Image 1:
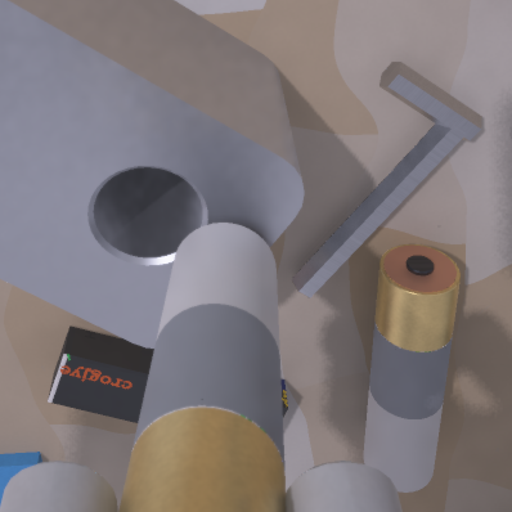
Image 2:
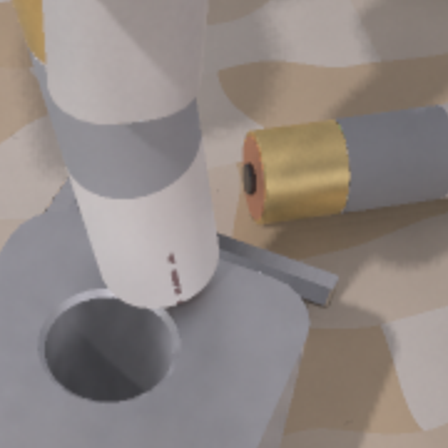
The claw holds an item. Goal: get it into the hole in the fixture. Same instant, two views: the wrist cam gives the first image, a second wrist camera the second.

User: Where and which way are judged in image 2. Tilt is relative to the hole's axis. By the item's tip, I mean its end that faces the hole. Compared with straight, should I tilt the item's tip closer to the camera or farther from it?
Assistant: Closer to the camera.
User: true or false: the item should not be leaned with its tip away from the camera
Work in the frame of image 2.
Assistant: true
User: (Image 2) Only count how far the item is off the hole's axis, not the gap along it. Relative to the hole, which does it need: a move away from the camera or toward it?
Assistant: toward
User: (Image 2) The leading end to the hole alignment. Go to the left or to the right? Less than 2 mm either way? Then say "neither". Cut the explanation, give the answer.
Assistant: left
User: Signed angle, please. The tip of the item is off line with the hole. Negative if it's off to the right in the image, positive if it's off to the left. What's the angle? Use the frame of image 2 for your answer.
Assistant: -10°
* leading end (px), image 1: (224, 269)
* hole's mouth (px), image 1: (147, 217)
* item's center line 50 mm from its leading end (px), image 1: (205, 487)
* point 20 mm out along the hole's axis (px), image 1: (139, 297)
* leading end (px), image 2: (159, 257)
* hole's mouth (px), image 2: (109, 344)
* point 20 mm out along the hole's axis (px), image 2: (108, 252)
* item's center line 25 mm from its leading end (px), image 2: (133, 148)
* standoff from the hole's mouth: 0.18 cm
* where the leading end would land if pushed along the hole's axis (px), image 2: (158, 265)
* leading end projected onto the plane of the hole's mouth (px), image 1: (224, 262)
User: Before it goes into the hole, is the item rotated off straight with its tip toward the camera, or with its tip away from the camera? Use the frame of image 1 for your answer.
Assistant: It's rotated with its tip away from the camera.
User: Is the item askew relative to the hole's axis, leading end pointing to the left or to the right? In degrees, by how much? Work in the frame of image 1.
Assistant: right, 5 degrees
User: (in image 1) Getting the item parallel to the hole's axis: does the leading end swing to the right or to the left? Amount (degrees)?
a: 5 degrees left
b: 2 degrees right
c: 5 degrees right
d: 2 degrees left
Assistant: a
